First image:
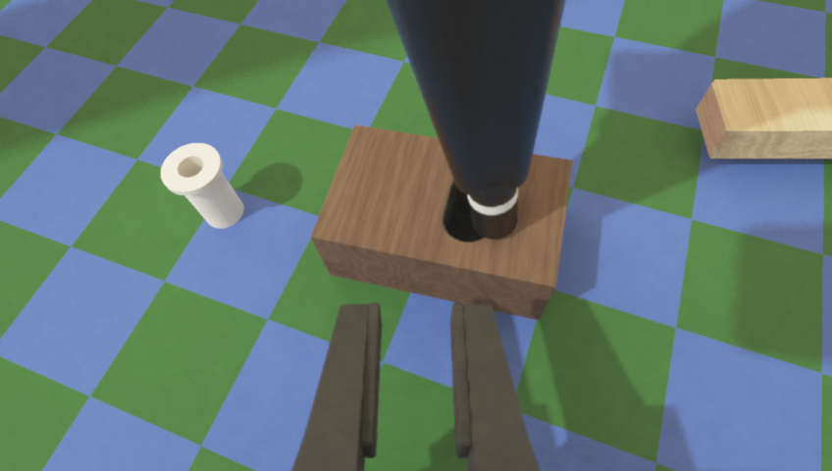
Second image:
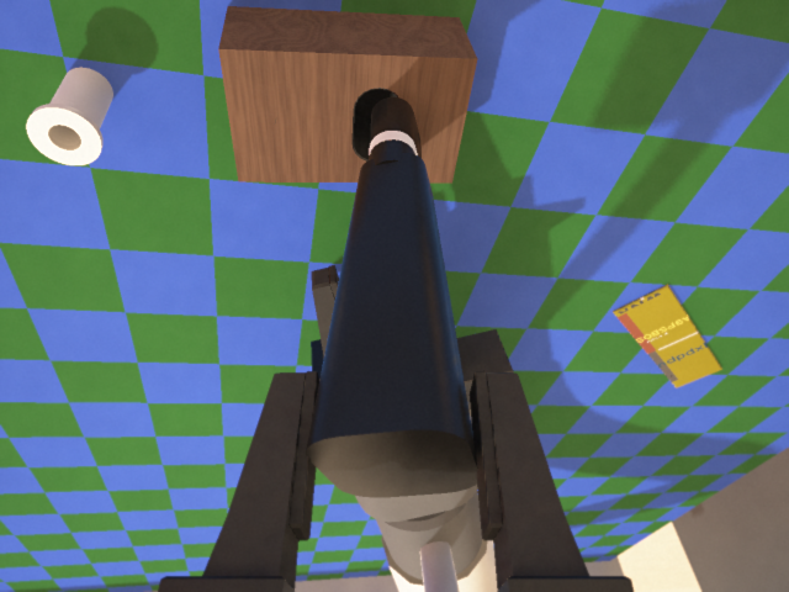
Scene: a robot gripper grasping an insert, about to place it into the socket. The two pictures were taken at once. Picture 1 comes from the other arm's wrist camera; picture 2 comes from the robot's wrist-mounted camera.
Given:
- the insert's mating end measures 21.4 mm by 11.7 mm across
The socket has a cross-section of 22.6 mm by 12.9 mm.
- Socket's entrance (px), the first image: [471, 204]
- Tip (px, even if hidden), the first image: [492, 205]
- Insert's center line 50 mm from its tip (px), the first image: [480, 73]
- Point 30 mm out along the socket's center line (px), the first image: [477, 132]
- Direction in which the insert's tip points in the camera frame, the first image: [0.18, 0.42, 0.89]
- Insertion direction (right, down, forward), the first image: [0.06, 0.47, 0.88]
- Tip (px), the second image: [396, 128]
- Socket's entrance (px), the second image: [377, 127]
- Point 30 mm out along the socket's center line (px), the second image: [388, 194]
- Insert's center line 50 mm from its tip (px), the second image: [397, 266]
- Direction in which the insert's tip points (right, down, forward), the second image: [0.00, -0.80, 0.60]
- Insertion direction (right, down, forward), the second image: [-0.11, -0.75, 0.65]
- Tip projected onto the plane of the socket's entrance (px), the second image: [396, 126]
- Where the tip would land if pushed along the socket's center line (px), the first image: [491, 207]

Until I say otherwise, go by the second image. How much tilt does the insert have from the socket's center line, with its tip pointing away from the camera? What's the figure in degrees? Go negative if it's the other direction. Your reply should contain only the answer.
-3

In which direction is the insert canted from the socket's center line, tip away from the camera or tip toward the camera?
Toward

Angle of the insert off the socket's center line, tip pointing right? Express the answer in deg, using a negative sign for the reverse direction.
7

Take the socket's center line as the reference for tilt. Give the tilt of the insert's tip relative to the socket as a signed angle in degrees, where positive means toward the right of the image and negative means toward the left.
+7°

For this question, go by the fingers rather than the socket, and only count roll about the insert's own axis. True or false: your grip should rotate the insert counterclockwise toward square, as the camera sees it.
False

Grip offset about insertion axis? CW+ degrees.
-13°

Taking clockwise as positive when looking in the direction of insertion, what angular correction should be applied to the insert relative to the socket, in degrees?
19°

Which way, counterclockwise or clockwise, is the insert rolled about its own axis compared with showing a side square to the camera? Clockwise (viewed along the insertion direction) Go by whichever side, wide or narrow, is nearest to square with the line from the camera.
Counterclockwise

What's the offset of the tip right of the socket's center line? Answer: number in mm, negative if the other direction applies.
5.4

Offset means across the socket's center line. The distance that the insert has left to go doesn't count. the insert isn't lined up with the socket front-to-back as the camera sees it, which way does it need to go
forward, toward the camera

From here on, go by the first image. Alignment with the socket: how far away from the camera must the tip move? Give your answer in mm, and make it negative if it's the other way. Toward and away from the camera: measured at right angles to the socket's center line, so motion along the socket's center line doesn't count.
0.1
